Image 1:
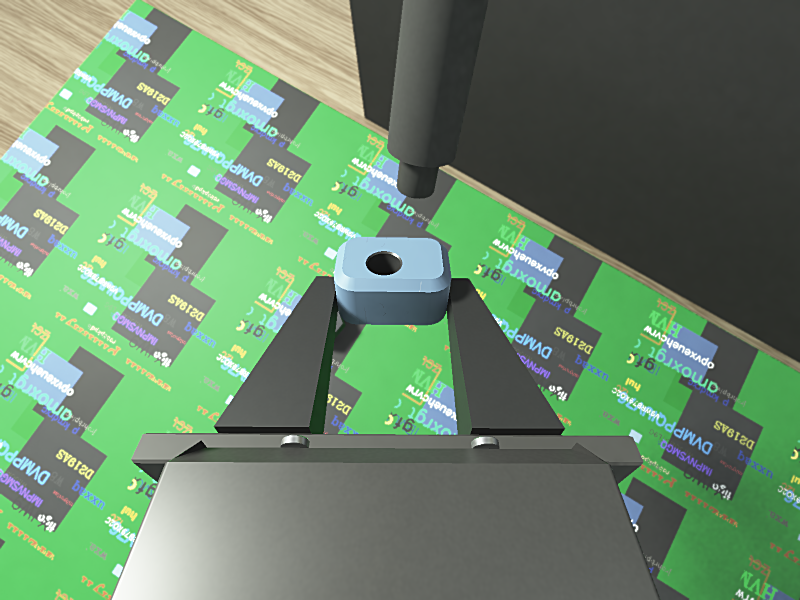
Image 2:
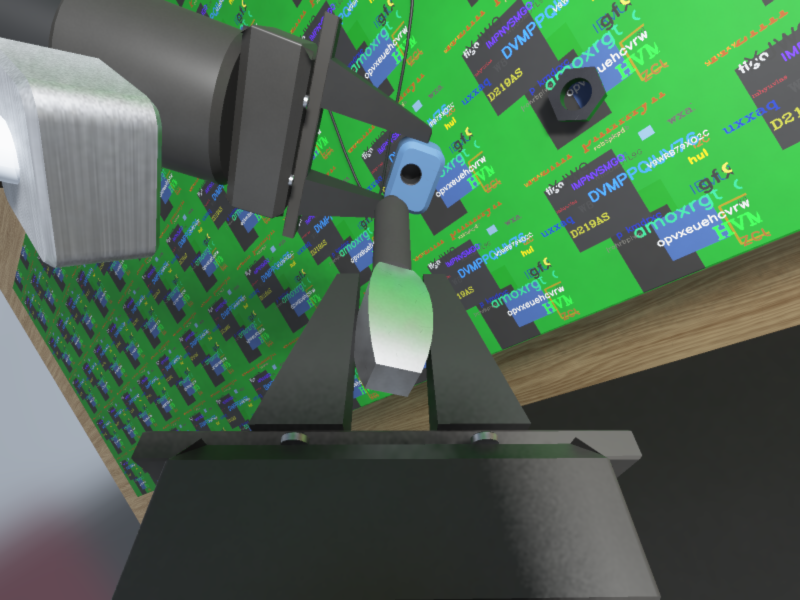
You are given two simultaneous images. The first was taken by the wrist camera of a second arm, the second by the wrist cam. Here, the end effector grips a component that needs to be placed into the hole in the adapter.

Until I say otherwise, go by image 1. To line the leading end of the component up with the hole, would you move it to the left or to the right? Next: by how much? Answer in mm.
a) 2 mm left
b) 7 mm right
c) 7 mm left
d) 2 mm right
c

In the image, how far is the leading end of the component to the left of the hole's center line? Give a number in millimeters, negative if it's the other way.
-7

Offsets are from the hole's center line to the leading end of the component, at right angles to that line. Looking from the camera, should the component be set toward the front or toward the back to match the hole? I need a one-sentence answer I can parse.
It should be set toward the back.

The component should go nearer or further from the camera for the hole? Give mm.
Further, 7 mm.

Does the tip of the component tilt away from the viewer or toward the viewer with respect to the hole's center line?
Toward
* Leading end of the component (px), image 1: (415, 189)
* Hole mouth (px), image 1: (384, 262)
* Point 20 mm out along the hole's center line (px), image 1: (383, 198)
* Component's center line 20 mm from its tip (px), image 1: (431, 85)
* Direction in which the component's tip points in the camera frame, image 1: [-0.12, 0.71, 0.70]
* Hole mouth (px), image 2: (411, 174)
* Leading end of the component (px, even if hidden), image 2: (391, 203)
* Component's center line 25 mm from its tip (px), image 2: (391, 234)
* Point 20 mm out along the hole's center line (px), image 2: (413, 188)
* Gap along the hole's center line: 27 mm
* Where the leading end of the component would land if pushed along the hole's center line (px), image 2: (391, 183)
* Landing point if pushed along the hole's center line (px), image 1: (409, 281)
